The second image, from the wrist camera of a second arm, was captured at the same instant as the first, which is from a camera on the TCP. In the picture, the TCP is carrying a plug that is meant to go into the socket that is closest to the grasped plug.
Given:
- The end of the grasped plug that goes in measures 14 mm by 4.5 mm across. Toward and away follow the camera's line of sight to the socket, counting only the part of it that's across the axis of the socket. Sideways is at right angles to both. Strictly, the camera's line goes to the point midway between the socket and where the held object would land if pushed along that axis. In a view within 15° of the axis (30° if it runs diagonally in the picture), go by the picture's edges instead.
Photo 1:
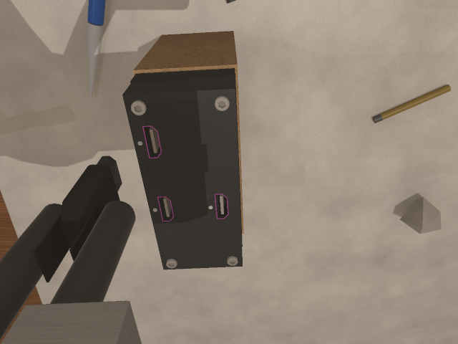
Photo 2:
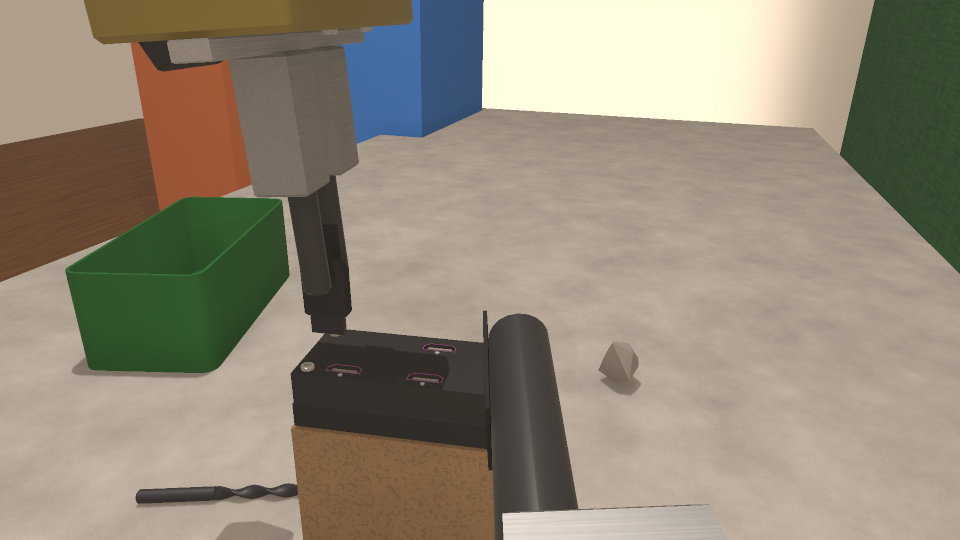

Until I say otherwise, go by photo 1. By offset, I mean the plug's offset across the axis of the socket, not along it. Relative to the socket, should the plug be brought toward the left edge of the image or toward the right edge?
It should be brought toward the right edge.
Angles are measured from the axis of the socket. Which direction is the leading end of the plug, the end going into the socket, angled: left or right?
right
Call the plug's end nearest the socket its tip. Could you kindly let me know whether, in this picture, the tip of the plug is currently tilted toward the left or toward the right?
The tip is tilted toward the right.
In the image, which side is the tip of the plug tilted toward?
Right
